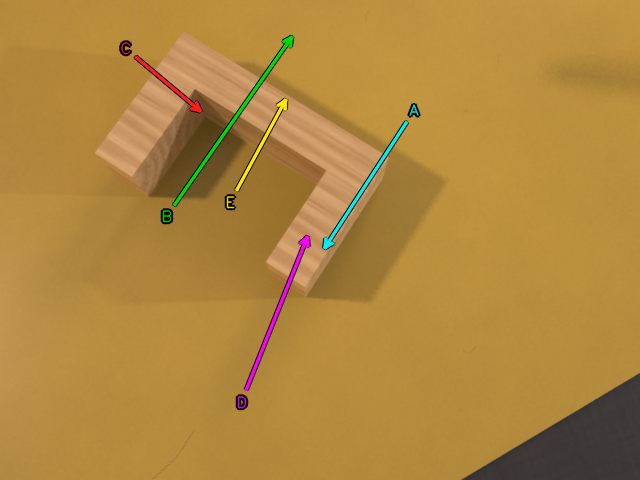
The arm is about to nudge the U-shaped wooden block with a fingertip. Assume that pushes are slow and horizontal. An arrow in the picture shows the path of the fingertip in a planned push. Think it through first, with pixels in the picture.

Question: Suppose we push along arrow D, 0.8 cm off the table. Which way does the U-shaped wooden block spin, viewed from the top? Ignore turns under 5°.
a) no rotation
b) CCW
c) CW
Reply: Center of mass: (255, 152)
Path: (246, 389) to (307, 237)
Looking along the push, its line passes 2.7 cm right of the center of mass.
Pushing on the right turns it counterclockwise.
Answer: b
